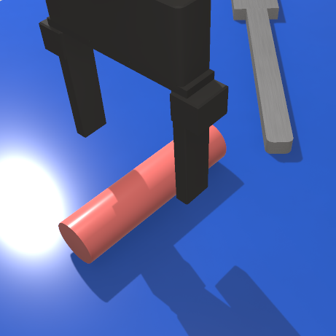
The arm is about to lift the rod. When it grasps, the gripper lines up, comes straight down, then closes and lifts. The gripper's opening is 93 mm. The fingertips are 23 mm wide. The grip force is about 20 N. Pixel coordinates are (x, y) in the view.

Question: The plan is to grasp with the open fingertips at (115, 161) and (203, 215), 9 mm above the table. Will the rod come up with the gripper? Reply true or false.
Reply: true
